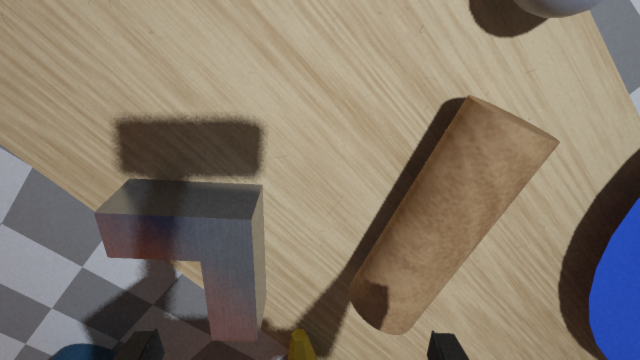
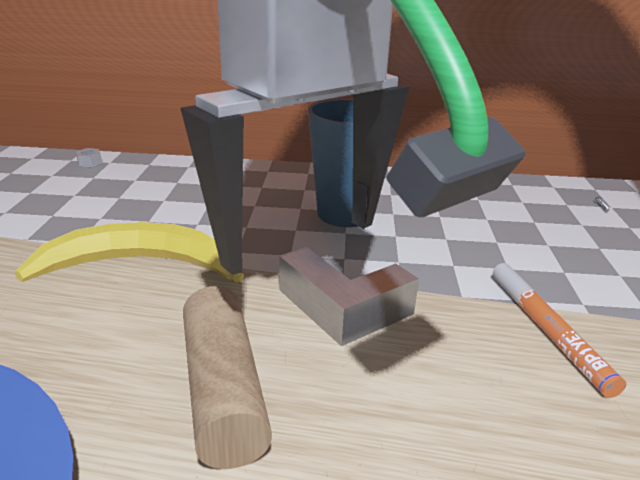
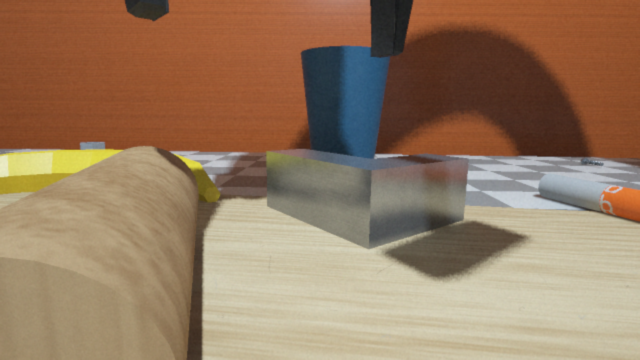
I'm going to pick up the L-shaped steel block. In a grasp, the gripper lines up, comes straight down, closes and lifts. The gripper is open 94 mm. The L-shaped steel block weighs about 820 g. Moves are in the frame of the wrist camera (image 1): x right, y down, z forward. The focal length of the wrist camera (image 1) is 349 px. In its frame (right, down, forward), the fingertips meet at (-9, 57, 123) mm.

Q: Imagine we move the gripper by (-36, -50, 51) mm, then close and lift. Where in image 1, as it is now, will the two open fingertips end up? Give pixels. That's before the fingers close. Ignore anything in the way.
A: (135, 192) and (324, 193)

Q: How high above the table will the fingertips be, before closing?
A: 11 mm

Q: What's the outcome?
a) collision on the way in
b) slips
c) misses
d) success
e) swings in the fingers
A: a
